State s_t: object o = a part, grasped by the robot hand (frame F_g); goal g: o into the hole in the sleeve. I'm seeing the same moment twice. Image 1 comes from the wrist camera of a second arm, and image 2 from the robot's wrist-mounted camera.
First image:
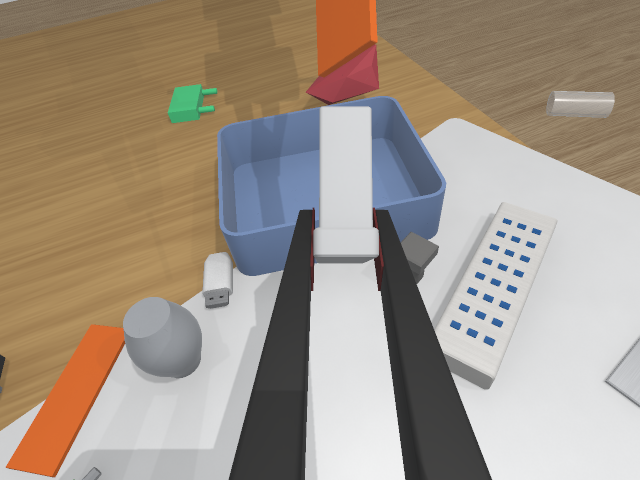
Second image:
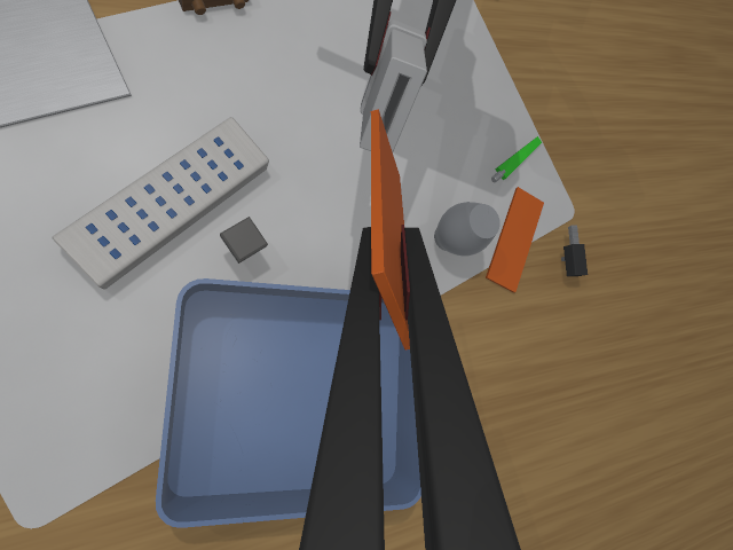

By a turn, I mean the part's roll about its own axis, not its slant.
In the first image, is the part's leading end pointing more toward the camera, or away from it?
toward
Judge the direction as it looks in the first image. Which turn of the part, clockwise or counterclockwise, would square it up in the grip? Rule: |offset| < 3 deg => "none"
counterclockwise
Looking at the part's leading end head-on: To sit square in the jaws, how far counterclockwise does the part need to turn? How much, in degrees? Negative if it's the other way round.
18
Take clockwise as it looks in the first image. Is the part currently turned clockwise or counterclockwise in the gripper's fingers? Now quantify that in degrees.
18 deg clockwise
